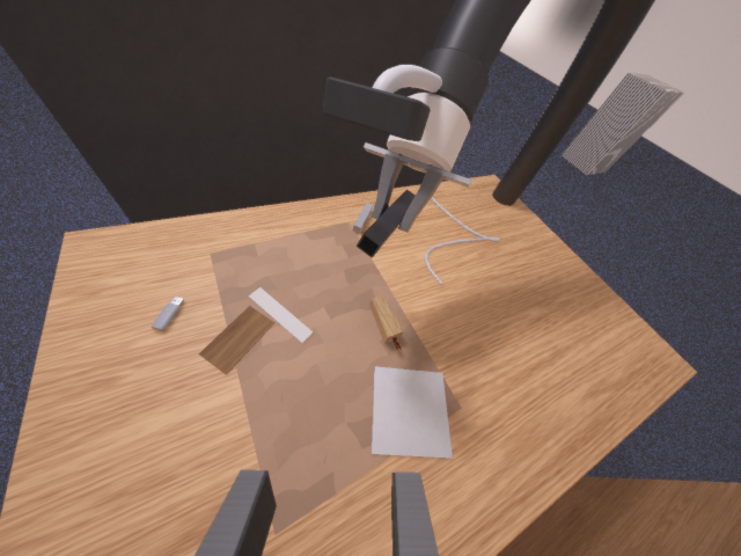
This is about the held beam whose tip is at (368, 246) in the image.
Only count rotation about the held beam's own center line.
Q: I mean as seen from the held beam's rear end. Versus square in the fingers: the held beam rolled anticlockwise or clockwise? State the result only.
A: Anticlockwise
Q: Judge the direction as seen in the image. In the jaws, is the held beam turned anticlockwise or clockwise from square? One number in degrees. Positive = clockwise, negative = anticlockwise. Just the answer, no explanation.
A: 16.6
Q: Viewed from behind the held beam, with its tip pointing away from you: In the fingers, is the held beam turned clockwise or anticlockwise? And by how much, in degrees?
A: Anticlockwise, 16.6 deg
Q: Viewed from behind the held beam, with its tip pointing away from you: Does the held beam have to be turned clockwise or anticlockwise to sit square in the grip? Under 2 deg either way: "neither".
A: Clockwise
